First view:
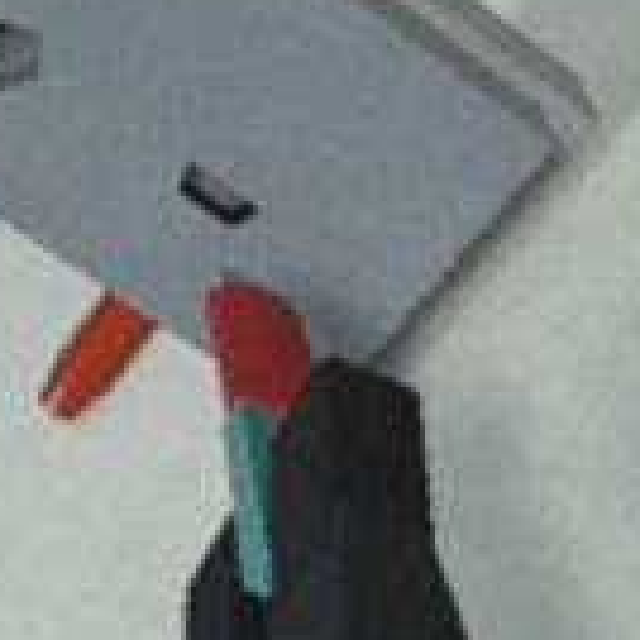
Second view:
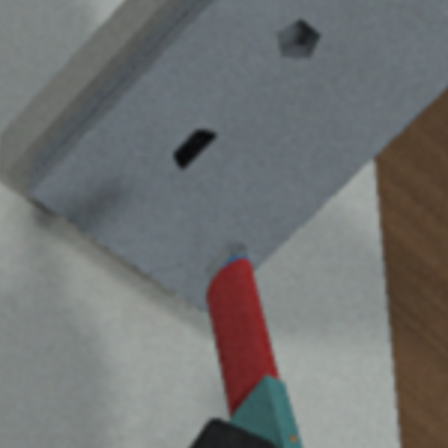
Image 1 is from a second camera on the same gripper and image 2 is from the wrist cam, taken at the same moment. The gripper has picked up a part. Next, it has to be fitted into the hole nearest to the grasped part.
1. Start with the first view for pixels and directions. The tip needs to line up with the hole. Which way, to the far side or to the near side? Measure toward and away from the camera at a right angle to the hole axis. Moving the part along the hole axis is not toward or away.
Far side
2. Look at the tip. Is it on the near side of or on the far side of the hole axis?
Near side
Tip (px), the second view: [223, 258]
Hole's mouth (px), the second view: [192, 147]
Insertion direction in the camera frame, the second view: [-0.07, -0.43, 0.90]
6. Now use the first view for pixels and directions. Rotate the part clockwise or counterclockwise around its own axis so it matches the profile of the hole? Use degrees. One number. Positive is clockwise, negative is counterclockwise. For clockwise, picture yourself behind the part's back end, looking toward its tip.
10
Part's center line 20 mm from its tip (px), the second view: [246, 361]
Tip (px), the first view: [248, 291]
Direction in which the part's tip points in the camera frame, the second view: [-0.12, -0.49, 0.86]
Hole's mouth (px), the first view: [215, 198]
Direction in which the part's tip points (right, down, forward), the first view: [-0.12, -0.40, 0.91]
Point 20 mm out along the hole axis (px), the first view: [219, 290]
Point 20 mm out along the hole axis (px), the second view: [204, 222]
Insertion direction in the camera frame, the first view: [-0.05, -0.45, 0.89]
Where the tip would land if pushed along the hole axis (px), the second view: [207, 160]
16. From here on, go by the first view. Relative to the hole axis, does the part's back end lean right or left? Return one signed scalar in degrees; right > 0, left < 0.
4
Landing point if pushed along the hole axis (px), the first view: [240, 174]
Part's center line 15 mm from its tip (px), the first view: [266, 365]
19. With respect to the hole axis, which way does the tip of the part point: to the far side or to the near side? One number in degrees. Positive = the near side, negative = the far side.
-3
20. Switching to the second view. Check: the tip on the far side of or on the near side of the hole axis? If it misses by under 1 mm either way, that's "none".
Far side
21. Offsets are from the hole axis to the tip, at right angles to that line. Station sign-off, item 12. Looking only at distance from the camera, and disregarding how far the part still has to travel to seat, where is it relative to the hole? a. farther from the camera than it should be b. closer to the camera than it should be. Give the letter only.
a
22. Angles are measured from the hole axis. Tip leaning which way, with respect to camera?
Toward the camera.
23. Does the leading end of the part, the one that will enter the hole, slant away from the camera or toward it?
toward
